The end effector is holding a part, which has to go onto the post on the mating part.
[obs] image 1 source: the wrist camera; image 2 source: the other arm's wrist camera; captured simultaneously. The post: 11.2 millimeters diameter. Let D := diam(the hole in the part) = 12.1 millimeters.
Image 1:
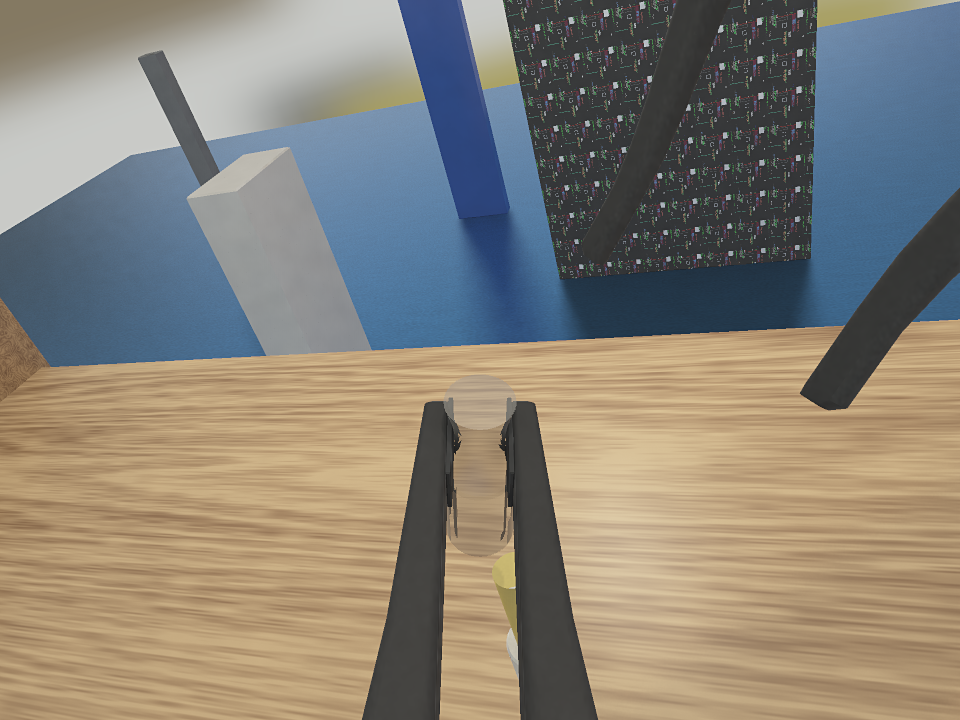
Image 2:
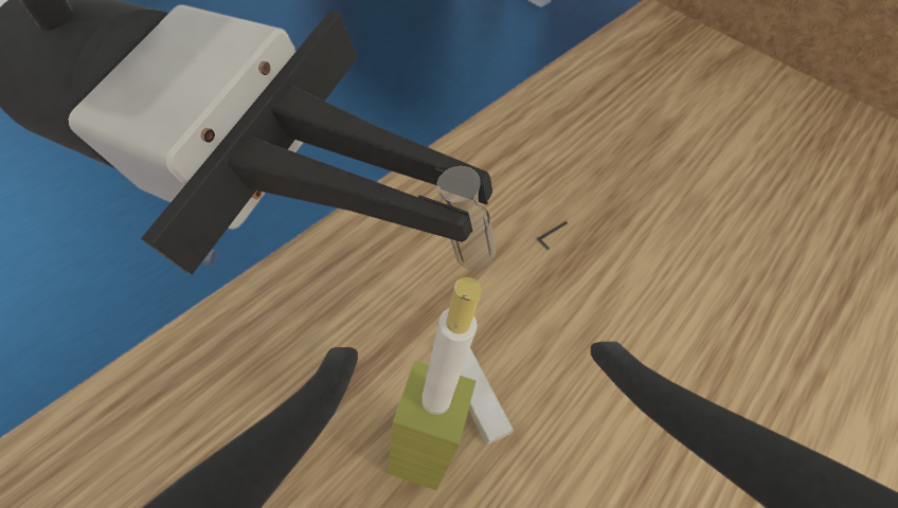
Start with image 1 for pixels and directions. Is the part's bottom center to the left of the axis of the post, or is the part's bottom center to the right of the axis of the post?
Left

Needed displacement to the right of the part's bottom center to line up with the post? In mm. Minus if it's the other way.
+4.3

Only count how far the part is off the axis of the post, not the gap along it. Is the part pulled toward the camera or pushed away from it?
pulled

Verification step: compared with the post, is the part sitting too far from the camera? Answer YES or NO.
NO

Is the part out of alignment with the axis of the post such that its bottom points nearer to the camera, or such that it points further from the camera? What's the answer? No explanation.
Further

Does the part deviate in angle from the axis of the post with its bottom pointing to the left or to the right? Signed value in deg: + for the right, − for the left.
-10

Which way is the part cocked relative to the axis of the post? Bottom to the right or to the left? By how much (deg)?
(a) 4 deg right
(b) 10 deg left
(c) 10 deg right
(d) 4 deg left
b
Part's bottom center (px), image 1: [479, 527]
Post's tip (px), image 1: [513, 569]
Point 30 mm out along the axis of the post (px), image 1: [485, 486]
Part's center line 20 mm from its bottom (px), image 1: [479, 477]
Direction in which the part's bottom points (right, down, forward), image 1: [0.00, 0.69, 0.72]
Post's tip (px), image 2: [468, 288]
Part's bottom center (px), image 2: [475, 252]
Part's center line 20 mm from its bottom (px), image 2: [468, 225]
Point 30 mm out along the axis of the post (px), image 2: [480, 245]
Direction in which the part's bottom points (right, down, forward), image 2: [0.18, 0.47, 0.86]
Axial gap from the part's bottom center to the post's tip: 19.4 mm
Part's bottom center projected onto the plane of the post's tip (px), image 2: [467, 279]
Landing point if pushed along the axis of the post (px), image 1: [498, 578]

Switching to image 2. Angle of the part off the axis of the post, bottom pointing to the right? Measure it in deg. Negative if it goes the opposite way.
+14

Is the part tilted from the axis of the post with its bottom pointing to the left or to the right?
Right
